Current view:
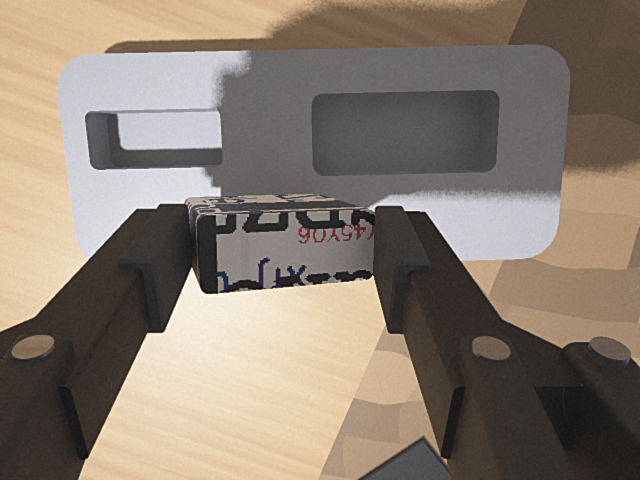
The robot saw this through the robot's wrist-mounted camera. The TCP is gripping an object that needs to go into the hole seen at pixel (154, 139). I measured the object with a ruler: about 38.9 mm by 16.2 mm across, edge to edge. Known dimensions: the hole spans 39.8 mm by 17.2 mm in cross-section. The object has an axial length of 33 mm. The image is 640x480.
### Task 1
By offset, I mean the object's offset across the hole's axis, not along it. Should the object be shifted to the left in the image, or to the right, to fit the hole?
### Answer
It should be shifted to the left.
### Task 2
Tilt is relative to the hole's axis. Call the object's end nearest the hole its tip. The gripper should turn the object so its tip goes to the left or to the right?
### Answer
So the tip goes to the right.
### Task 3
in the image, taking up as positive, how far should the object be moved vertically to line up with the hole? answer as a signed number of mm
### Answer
+23.1 mm
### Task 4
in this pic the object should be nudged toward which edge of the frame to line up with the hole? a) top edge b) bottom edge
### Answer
a
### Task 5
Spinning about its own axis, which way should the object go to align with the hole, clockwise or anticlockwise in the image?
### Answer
It should go anticlockwise.
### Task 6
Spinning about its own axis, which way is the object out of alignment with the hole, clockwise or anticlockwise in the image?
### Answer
It's out clockwise.
